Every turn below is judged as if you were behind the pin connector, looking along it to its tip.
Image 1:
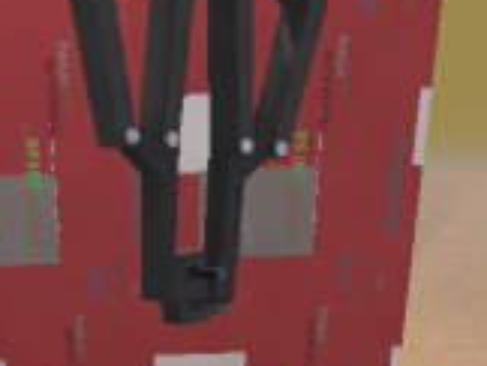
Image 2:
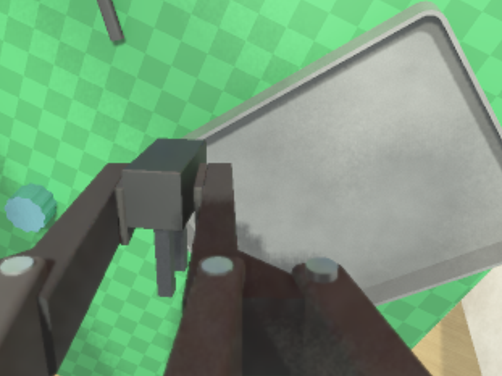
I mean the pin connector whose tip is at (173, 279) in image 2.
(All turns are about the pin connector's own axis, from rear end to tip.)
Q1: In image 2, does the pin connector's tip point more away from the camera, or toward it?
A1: away

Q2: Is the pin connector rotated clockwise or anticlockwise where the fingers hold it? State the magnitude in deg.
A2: clockwise, 9°

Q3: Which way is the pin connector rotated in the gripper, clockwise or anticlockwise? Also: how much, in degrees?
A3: clockwise, 9°
